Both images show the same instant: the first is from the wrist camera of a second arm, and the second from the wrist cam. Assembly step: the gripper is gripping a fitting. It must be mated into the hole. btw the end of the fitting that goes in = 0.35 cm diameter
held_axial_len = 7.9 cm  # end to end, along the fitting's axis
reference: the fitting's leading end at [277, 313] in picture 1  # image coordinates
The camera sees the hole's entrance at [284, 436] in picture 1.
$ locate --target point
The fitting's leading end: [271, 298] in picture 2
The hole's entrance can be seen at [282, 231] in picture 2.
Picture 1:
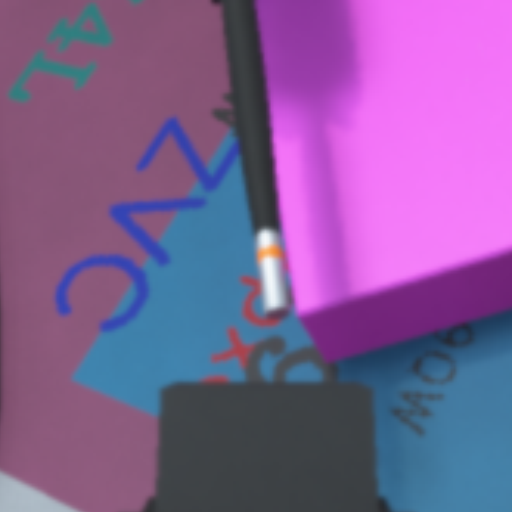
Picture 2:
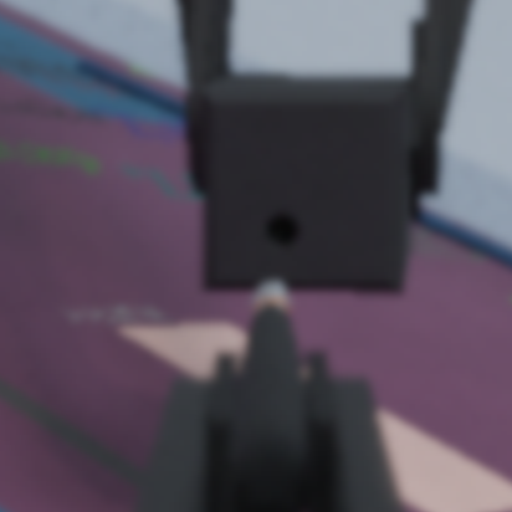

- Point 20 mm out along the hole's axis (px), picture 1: [283, 297]
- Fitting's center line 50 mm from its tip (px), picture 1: [242, 36]
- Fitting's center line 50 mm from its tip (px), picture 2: [270, 416]
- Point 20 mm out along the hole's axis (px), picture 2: [263, 258]
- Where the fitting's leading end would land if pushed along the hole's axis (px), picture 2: [289, 267]
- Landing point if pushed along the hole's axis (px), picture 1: [278, 450]
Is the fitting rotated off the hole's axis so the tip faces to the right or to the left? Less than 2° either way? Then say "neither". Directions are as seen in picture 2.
Left
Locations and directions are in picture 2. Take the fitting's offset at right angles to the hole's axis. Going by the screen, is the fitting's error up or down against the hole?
The error is down on the screen.
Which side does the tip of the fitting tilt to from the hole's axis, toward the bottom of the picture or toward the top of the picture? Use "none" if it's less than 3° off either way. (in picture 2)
none
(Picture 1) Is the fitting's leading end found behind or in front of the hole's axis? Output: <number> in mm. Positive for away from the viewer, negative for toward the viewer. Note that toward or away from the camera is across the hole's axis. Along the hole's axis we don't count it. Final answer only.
4
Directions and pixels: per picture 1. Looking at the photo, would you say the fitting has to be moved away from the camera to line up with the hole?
No
